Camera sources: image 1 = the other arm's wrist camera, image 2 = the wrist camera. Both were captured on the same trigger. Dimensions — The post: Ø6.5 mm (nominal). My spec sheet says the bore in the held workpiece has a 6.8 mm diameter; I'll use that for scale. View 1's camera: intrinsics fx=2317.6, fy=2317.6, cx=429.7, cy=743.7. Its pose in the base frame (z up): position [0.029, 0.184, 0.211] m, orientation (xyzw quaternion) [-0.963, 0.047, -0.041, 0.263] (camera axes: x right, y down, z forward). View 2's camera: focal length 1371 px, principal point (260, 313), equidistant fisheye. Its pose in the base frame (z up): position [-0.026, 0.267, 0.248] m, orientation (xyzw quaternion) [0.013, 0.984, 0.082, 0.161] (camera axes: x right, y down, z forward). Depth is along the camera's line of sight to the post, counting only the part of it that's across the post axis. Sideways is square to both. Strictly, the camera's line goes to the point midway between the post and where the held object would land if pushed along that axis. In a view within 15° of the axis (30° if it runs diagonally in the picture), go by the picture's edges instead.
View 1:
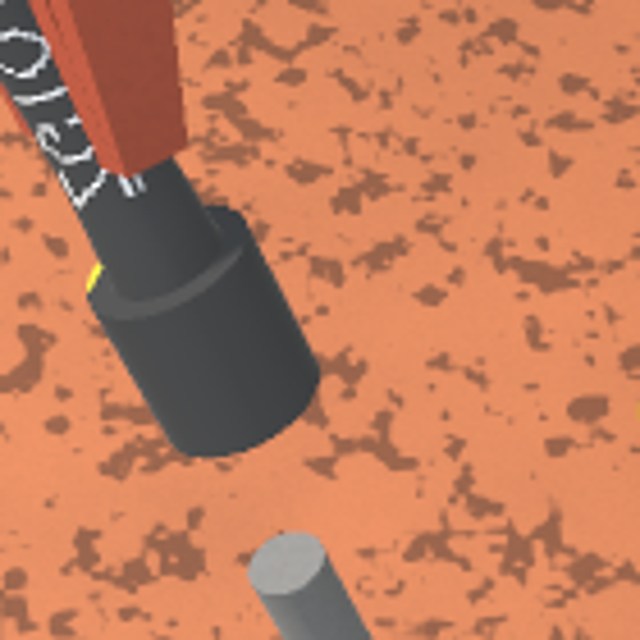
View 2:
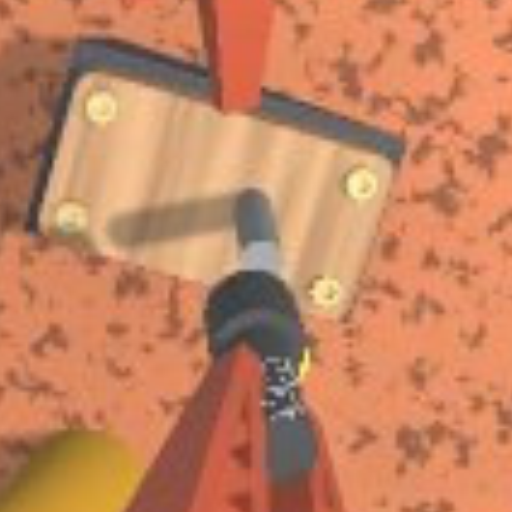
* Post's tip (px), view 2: (261, 262)
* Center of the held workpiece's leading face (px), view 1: (244, 403)
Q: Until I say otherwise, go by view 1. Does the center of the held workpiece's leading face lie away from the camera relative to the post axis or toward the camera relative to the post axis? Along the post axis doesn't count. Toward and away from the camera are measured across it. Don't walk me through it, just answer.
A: Away
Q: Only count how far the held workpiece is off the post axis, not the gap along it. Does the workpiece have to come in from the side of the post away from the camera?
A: Yes
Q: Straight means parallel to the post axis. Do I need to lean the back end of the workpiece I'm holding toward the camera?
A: Yes.
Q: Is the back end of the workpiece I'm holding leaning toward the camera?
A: No.
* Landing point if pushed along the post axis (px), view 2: (247, 283)
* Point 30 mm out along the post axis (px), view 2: (271, 321)
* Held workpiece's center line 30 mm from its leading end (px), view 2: (273, 416)
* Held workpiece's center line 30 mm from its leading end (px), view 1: (60, 68)
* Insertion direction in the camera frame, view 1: [0.30, 0.56, 0.77]
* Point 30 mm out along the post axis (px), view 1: (135, 296)
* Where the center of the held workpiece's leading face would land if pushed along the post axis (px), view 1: (311, 526)
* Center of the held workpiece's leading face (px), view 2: (250, 312)
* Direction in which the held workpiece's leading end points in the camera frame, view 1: [0.36, 0.65, 0.67]
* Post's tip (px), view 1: (285, 563)
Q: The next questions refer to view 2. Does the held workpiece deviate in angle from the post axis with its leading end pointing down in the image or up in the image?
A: Up
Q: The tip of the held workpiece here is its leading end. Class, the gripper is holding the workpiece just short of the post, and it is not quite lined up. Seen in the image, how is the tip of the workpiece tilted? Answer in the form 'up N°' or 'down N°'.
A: up 7.7°
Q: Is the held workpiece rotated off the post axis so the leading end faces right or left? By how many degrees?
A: Left, 3.3°
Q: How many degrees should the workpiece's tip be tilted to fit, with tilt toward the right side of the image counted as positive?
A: 3.3°
